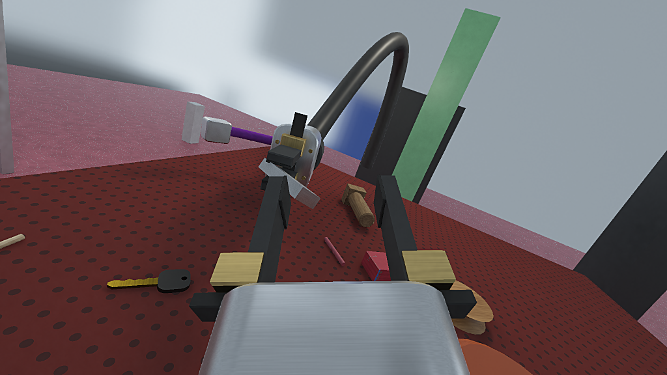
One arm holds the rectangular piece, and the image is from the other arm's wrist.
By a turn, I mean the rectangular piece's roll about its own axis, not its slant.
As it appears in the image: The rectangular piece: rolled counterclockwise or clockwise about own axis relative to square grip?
Clockwise

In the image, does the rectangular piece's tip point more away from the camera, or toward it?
Toward

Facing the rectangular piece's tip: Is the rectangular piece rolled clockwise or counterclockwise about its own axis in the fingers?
Clockwise

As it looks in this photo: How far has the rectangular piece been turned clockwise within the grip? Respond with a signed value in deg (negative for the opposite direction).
25.6

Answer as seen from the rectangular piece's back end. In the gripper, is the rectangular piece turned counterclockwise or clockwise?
Counterclockwise
